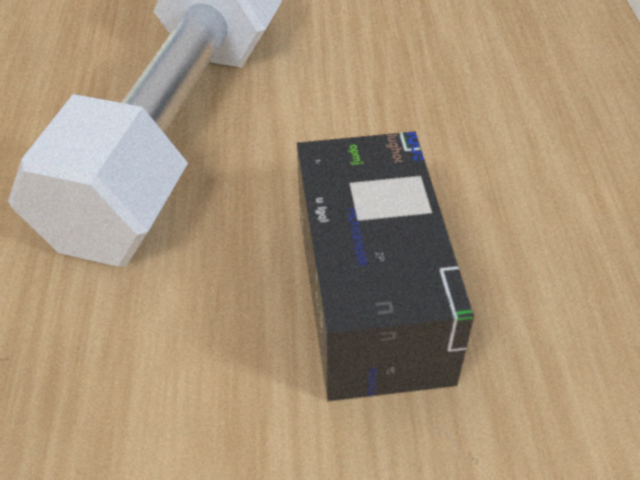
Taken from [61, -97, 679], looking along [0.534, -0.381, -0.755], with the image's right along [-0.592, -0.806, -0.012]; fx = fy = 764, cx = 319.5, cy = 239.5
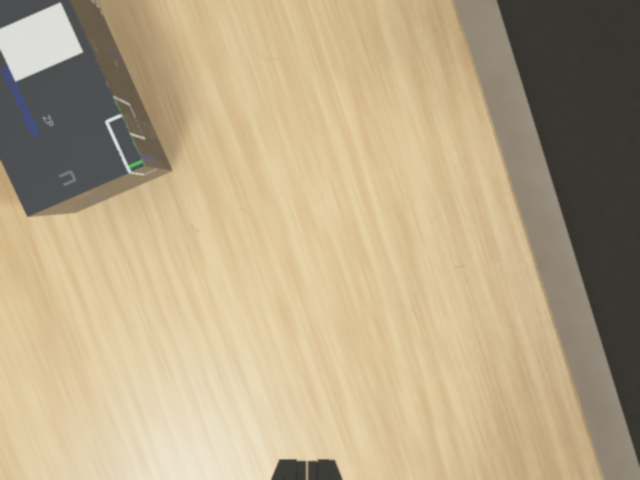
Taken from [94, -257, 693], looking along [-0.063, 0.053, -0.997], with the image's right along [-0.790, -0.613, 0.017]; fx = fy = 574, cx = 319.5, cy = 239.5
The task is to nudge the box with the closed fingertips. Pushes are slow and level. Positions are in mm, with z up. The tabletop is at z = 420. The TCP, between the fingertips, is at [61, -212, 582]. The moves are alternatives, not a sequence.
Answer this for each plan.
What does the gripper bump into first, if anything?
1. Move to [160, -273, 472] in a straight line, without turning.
Nothing
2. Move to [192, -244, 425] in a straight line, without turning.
The box
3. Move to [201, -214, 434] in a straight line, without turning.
The box
